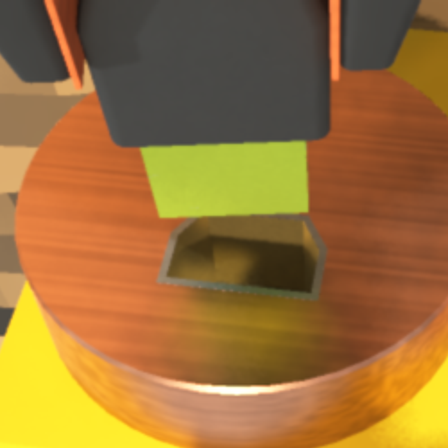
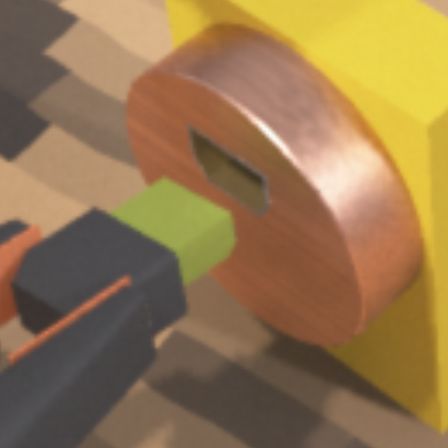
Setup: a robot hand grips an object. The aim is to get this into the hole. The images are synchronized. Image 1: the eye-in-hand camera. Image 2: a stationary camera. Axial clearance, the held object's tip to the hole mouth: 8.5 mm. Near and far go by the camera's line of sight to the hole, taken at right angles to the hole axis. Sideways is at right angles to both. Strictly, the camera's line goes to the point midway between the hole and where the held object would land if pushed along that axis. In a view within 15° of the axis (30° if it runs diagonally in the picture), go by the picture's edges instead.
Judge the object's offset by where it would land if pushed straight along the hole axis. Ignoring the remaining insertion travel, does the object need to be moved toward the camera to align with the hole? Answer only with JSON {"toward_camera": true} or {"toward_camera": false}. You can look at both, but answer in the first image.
{"toward_camera": true}
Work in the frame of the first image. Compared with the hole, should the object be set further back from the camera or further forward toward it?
Further forward
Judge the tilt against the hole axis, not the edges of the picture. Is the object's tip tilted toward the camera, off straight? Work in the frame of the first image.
No.
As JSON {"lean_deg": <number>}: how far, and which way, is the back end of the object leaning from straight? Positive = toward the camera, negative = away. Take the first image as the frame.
{"lean_deg": 7.1}
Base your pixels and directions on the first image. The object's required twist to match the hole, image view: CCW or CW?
CW
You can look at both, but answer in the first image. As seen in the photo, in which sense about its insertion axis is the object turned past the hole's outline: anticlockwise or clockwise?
anticlockwise
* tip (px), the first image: (234, 178)
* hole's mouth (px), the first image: (246, 249)
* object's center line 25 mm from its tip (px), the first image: (208, 11)
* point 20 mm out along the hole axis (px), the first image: (233, 124)
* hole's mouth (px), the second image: (229, 173)
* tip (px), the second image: (202, 218)
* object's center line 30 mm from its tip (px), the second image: (69, 307)
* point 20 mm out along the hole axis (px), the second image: (145, 240)
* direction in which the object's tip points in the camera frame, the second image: [0.67, -0.45, 0.59]
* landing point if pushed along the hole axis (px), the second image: (237, 190)
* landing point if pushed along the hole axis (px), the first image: (240, 228)
